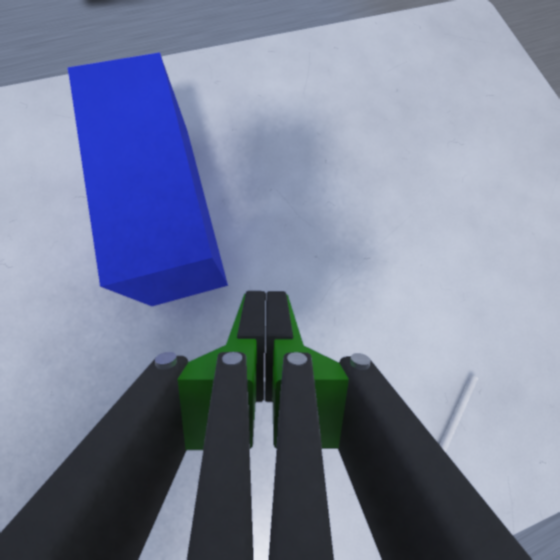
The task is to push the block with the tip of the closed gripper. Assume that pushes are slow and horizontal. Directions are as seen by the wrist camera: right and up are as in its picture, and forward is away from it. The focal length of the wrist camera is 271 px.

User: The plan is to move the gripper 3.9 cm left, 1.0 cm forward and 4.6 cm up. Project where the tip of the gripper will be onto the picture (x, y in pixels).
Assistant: (178, 212)

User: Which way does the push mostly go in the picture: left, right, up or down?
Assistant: up

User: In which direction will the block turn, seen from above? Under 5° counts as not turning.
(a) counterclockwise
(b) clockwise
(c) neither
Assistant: c
